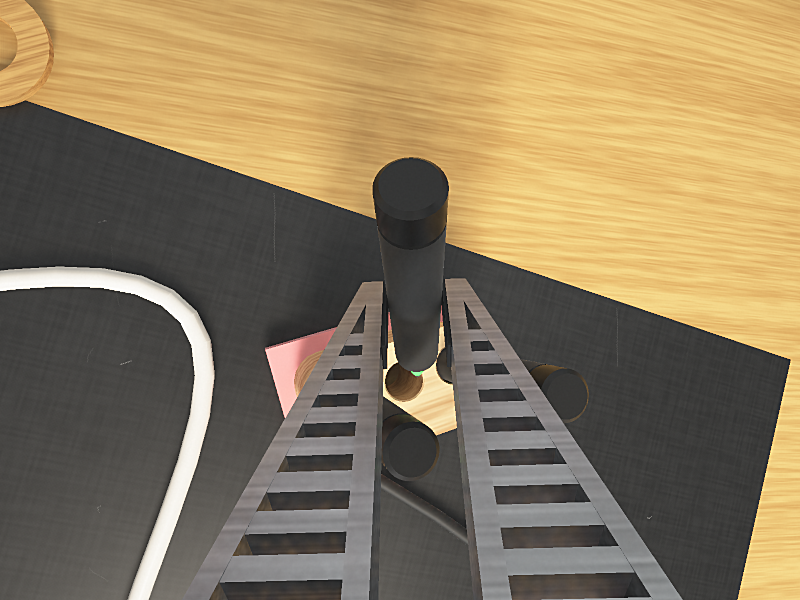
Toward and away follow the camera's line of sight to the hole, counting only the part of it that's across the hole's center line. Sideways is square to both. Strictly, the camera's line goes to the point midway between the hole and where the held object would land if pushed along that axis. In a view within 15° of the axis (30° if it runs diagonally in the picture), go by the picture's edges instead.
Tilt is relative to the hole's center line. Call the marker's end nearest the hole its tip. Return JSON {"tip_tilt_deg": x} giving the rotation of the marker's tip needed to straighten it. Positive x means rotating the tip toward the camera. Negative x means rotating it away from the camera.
{"tip_tilt_deg": 26}
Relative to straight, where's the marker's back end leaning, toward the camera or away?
It's leaning toward the camera.
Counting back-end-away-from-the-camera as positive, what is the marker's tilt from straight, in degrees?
-26 degrees
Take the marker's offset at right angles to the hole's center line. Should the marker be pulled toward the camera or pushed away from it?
pulled
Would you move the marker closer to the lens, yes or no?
Yes
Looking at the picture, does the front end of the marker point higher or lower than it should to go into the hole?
lower
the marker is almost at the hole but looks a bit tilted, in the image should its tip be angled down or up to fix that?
its tip should be angled up.
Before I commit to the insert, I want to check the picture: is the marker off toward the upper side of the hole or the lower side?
It's off toward the upper side in the picture.
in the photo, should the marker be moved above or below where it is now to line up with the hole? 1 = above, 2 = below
2
